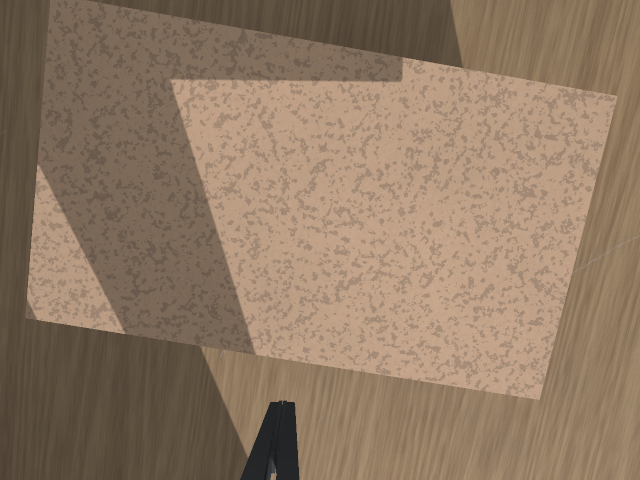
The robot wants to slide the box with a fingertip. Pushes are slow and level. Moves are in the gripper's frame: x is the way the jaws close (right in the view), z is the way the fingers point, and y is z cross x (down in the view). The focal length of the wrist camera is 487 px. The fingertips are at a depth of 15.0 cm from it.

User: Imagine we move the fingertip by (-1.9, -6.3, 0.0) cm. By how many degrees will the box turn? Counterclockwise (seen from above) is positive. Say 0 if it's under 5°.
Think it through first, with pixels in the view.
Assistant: The push goes from (283, 409) to (216, 205).
In the view, it goes mostly up.
The center of mass is at (313, 195).
The push's line passes left of the center of mass.
Pushing up, left of the center of mass, turns it clockwise.
Answer: -26
